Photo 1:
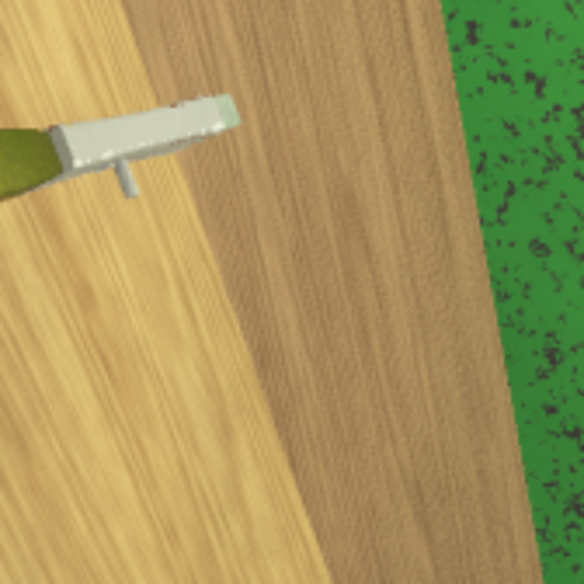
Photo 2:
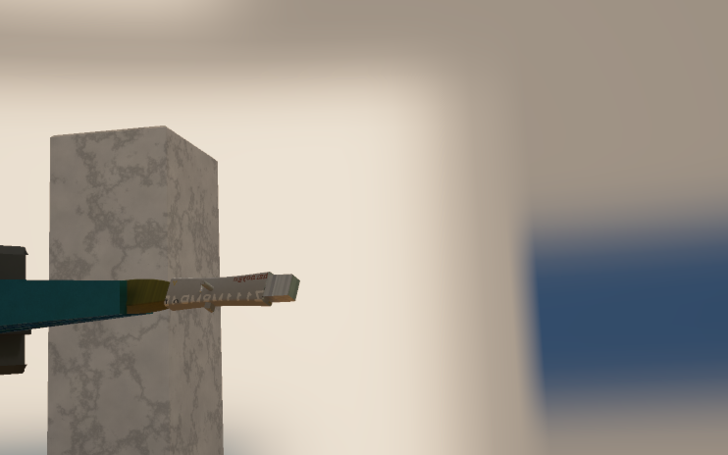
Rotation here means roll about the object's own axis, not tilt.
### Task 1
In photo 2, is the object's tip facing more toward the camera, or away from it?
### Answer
toward
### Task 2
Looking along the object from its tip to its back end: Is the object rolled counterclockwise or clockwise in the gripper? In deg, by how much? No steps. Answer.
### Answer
24° clockwise
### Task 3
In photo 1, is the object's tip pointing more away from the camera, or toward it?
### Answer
away
